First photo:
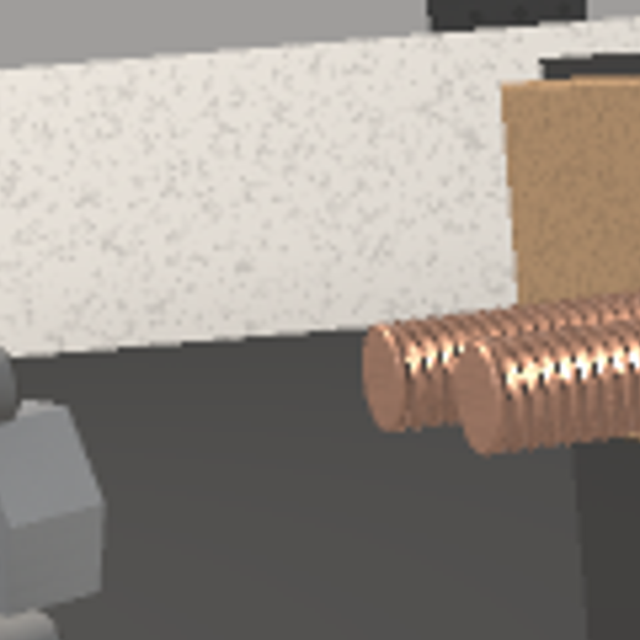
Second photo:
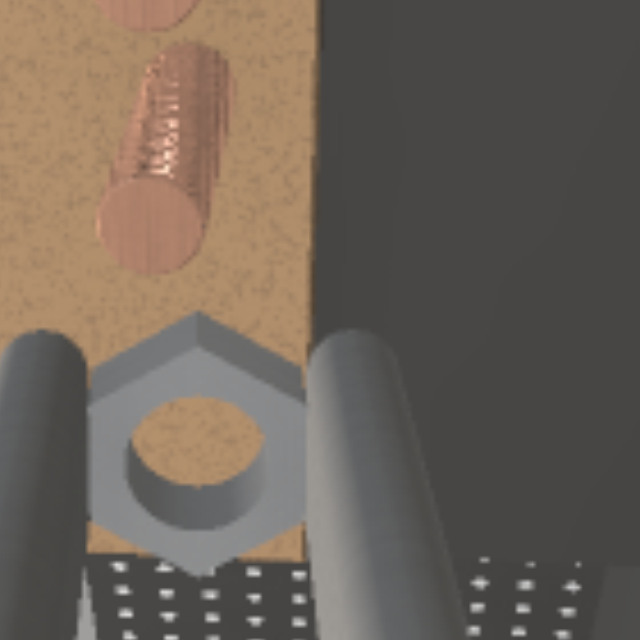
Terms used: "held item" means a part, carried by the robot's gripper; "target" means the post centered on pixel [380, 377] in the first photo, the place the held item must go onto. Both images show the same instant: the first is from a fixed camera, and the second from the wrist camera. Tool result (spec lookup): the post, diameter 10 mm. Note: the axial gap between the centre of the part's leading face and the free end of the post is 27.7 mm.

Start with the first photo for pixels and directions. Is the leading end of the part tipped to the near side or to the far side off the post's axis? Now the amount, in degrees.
6° to the far side
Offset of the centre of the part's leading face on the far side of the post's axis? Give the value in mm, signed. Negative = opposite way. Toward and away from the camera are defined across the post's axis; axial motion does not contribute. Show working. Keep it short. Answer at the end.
The first photo: leading end at [64, 493], post at [380, 377]
The second photo: leading end at [197, 422], post at [150, 227]
Let g be the gap along the axis, d the offset away from the first photo's camera, and s the offset downward in the first photo
s ≈ 6.1 mm
In the first photo it looks 27.8 mm out along the axis: 0.94 g + 0.34 d = 27.8
In the second photo it looks 13.5 mm out along the axis: 0.41 g + 0.84 d - 0.35 s = 13.5
Solving: g = 27.7 mm, d = 5.1 mm
Answer: 5.1
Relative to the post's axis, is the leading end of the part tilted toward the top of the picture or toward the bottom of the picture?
Up
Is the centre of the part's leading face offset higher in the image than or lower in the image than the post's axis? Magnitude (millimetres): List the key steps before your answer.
Leading end at [64, 493], post at [380, 377]
Gap along the axis ≈ 27.7 mm
Pushed straight on, it lands at [370, 449]
Its miss has a component of 69.7 px toward the bottom of the picture
Scale that way ≈ 11.38 px/mm
Offset = 69.7 / 11.38 = 6.1 mm
Answer: 6.1 mm lower
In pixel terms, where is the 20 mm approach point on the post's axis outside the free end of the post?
[159, 407]
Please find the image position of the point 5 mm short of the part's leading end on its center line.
[9, 508]
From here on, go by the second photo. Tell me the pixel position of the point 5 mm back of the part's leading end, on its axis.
[197, 446]
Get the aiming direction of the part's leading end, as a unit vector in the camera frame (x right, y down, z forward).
[0.00, -0.39, 0.92]
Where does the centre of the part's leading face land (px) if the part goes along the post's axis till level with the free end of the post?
[225, 274]
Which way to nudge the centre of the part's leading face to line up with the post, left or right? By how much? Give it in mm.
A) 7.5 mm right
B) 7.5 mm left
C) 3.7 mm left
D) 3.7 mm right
B
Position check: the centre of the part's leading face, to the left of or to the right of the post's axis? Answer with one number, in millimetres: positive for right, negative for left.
7.5
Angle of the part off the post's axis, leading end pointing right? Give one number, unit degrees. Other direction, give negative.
-4
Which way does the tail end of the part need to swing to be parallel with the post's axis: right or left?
Left
